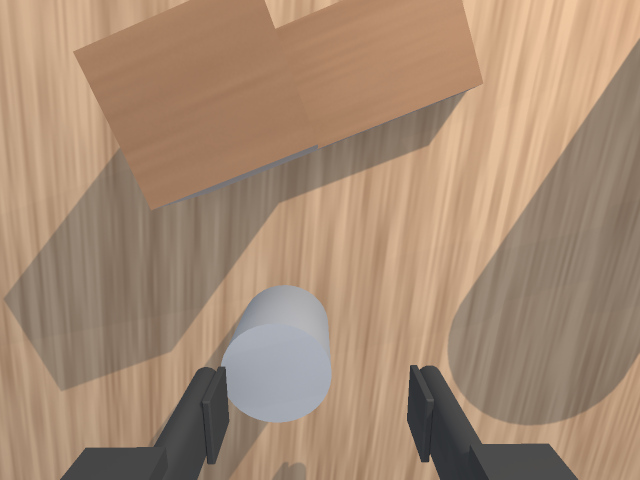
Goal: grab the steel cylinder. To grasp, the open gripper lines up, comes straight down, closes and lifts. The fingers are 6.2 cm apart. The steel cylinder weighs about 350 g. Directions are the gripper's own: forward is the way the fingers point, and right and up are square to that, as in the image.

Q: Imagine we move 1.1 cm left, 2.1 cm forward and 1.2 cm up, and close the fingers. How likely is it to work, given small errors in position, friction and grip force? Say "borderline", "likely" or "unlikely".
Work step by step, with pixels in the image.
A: Open fingertips: (210, 333) and (367, 332)
Their height above the table: 2.0 cm
Way in: clear.
The fingers overlap it by 1.7 cm from their tips.
Width at the pads: 3.8 cm
Once gripped, the pads press on it head-on.
Weight: about 350 g
Center of mass: (281, 346), 0.7 cm horizontally from the middle of where it's gripped
The pads can hold that.
Answer: likely

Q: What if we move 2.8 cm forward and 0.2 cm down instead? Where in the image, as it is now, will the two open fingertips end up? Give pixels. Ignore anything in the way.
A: (244, 354) and (391, 353)

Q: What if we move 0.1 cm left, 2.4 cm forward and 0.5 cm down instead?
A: (240, 365) and (390, 364)

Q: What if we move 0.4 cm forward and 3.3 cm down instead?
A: (235, 465) and (401, 464)

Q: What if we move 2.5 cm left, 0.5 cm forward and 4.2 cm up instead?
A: (146, 272) and (334, 271)

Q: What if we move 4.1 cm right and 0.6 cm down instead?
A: (346, 407) and (523, 406)

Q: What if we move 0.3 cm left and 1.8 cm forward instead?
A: (231, 363) and (388, 362)
